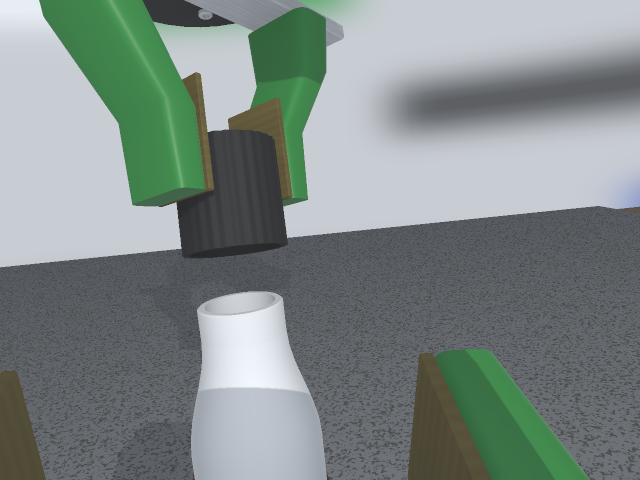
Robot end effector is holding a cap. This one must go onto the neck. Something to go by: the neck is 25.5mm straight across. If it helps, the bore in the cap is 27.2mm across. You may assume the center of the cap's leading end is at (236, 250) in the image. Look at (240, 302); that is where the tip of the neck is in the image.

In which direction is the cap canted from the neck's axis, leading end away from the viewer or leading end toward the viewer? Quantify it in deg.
15° toward
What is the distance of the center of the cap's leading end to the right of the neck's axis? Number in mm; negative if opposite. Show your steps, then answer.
Leading end at (236, 250), neck at (240, 302)
Gap along the axis ≈ 15.5 mm
Pushed straight on, it lands at (242, 301)
Its miss has a component of 2.4 px to the right
Scale that way ≈ 3.39 px/mm
Offset = 2.4 / 3.39 = 0.7 mm
Answer: 0.7
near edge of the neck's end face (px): (241, 314)
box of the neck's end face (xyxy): [198, 291, 280, 315]
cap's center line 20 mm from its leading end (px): (228, 184)
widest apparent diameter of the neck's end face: 83 px
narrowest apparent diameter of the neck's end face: 21 px
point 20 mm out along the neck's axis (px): (231, 236)
